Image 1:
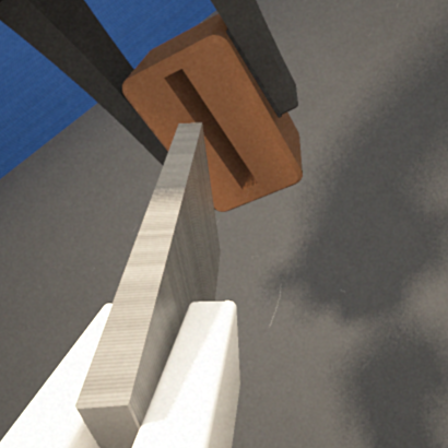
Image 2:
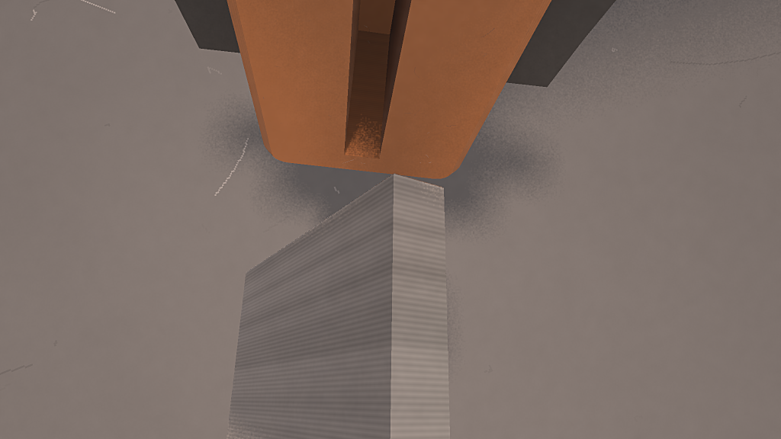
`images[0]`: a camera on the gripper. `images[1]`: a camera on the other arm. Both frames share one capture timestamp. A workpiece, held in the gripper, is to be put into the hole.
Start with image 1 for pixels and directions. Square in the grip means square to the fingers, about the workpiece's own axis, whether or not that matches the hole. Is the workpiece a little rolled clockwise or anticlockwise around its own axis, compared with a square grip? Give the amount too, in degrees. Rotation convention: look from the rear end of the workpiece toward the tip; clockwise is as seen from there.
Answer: 0 deg
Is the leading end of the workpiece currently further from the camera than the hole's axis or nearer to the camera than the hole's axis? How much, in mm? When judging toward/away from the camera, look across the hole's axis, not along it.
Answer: 7.5 mm further
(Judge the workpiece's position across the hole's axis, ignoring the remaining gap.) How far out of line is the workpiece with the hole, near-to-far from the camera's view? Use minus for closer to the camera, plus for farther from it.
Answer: +7.5 mm
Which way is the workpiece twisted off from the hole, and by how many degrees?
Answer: Clockwise, 26°
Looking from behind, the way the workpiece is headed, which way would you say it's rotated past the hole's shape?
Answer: Clockwise.
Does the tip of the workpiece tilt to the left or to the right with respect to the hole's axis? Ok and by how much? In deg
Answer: 2 deg left
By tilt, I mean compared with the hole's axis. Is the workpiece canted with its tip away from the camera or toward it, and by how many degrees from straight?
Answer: Tip away from the camera, 2°
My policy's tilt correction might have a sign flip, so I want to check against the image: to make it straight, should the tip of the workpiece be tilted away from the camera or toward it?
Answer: The tip should be tilted toward the camera.
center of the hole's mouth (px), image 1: (215, 135)
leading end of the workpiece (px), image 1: (202, 194)
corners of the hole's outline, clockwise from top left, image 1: (163, 77), (182, 68), (258, 183), (242, 189)
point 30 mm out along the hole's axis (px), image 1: (200, 191)
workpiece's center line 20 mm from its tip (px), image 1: (192, 242)
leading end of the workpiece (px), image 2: (319, 239)
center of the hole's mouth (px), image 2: (371, 80)
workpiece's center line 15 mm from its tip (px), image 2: (312, 355)
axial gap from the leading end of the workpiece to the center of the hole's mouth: 22.0 mm
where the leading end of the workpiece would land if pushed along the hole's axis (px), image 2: (337, 99)
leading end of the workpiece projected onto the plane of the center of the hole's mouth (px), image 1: (212, 154)
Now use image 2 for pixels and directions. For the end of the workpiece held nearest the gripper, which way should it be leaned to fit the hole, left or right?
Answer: left
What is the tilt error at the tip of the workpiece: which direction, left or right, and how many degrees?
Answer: Left, 3°
